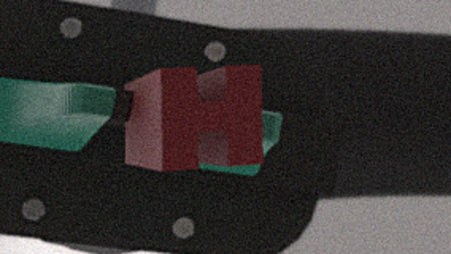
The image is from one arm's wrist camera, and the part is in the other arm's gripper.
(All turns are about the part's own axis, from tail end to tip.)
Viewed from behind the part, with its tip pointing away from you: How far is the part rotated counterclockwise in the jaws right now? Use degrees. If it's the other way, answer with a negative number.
-12
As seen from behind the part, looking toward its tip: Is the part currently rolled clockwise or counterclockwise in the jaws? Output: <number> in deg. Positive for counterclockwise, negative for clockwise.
-12
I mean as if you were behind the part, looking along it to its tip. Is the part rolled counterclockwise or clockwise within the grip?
clockwise
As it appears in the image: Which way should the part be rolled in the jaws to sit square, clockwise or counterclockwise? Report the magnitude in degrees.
12° clockwise
